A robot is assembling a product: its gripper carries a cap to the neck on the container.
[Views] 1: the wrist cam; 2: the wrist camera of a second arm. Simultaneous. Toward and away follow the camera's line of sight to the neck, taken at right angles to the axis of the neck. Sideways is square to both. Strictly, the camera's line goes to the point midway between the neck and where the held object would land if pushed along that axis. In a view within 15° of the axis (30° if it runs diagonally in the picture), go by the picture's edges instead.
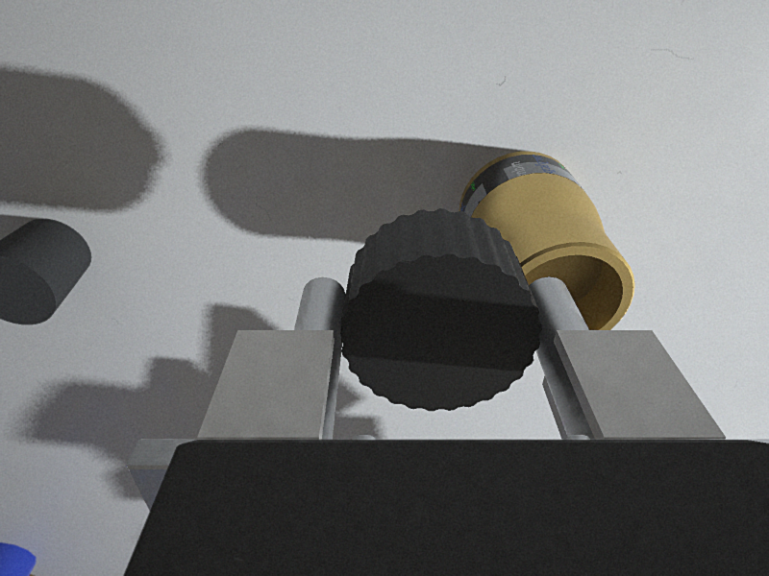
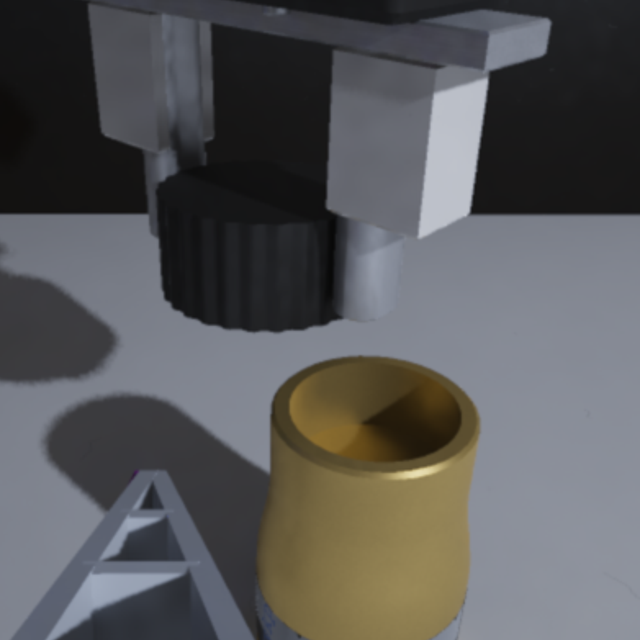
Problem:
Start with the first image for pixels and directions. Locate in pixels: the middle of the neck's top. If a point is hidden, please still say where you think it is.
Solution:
[564, 302]
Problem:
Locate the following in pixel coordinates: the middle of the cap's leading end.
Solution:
[433, 287]
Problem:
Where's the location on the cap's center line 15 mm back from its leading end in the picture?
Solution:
[437, 319]
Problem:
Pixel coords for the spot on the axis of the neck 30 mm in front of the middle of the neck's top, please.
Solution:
[599, 371]
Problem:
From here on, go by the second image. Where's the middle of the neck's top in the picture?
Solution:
[375, 407]
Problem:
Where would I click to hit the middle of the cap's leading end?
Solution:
[265, 286]
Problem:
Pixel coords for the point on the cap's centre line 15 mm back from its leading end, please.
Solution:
[265, 226]
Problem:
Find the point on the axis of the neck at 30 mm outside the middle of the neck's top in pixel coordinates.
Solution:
[386, 275]
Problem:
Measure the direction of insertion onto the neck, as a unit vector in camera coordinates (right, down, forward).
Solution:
[-0.03, 0.86, 0.52]
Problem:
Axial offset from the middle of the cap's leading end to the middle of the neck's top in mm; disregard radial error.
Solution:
8.7 mm
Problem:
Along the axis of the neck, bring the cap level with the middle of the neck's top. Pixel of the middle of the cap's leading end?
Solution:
[265, 318]
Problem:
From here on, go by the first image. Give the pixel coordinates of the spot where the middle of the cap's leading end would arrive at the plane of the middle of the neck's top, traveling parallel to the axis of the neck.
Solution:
[431, 271]
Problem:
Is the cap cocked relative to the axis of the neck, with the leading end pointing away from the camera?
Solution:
yes
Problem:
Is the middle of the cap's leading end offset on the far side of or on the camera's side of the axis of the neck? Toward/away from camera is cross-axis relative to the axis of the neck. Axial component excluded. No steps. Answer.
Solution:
camera's side
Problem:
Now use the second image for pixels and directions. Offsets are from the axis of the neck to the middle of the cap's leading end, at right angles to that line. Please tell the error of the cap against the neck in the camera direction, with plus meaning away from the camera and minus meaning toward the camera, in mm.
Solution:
+36.2 mm
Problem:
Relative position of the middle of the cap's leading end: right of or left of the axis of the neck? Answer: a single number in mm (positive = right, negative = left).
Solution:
-25.3
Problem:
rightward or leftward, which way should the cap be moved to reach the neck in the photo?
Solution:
rightward
